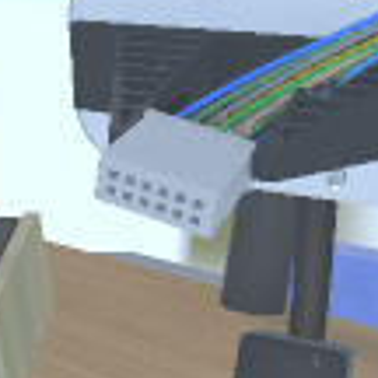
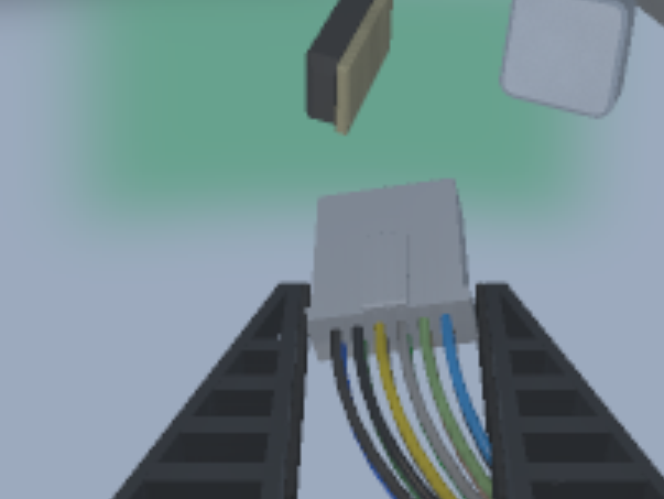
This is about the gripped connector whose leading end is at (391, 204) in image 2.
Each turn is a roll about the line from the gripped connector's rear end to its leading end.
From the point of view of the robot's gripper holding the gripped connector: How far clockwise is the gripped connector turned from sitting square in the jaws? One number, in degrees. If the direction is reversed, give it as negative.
-11
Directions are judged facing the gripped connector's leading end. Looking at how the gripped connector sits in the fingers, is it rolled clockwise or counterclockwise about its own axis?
clockwise
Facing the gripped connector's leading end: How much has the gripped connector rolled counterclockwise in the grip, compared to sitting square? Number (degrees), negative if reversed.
-11
